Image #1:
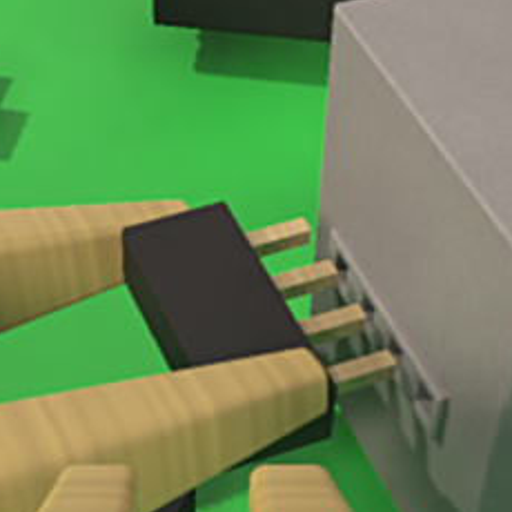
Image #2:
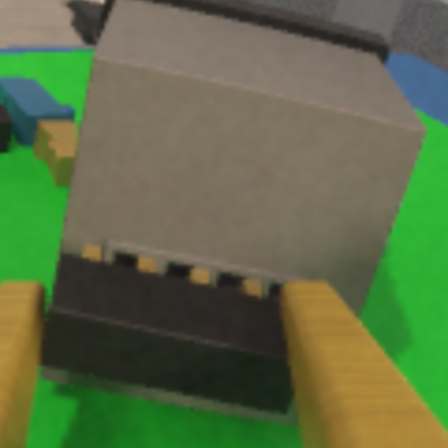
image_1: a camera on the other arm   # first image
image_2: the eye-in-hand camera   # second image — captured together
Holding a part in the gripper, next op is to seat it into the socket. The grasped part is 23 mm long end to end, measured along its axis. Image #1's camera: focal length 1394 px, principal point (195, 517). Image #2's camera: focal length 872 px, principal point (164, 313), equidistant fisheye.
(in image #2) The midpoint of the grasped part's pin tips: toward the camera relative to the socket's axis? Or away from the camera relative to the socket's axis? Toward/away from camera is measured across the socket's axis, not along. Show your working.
Image #2: leading end at (171, 270), socket at (203, 282)
Image #1: leading end at (346, 294), socket at (378, 331)
Let g be the gap along the axis, d the offset away from image #2's camera, and s the offset to the right in image #2
s ≈ -4.7 mm
In image #2 it looks -1.8 mm out along the axis: 0.51 g + 0.86 d + 0.03 s = -1.8
In image #1 it looks 2.6 mm out along the axis: 0.93 g + 0.22 d - 0.29 s = 2.6
Solving: g = 2.1 mm, d = -3.2 mm
So: toward
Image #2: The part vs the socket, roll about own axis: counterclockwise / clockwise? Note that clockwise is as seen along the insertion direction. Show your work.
Across its leading end, its midline runs from (83, 251) to (257, 289)
Matched to the socket, that would run from (83, 254) to (258, 286)
So it's rolled about 3° clockwise
So: clockwise
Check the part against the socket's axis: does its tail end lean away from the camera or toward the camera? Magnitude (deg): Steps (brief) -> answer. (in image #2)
Leading end at (171, 270)
20 mm back along its center line: (172, 349)
If it were straight, that would be at (167, 348)
The difference has a component of 1.0 px away from the camera
At about 6.44 px/mm, that's 1.0 / 6.44 = 0.2 mm
Its tail end leans asin(0.2 / 20) = 1° that way, so its leading end points toward the camera
So: 1 deg away
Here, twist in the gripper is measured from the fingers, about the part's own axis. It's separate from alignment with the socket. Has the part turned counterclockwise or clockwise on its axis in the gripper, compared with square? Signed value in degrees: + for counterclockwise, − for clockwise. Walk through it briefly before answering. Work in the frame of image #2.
Across its leading end, its midline runs from (83, 251) to (257, 289)
Square in the fingers, that would run from (82, 270) to (261, 270)
So it's rolled about 14° clockwise
So: -14
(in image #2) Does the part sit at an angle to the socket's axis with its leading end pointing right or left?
left
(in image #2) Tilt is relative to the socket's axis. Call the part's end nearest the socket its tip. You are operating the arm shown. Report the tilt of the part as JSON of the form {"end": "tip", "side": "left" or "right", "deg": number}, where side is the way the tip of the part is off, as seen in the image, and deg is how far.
{"end": "tip", "side": "left", "deg": 2}
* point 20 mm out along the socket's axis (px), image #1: (225, 373)
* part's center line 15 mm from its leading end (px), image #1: (234, 327)
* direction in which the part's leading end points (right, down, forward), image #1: [0.93, -0.30, 0.22]
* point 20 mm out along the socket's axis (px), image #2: (203, 359)
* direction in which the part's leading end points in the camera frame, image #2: [0.00, -0.55, 0.84]
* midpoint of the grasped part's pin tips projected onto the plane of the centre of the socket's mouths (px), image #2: (172, 263)
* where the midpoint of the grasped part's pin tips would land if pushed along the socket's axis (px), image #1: (362, 290)
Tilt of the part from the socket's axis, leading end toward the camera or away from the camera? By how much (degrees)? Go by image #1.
1 deg away
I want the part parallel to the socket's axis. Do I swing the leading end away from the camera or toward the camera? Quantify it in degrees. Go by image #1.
1 deg toward
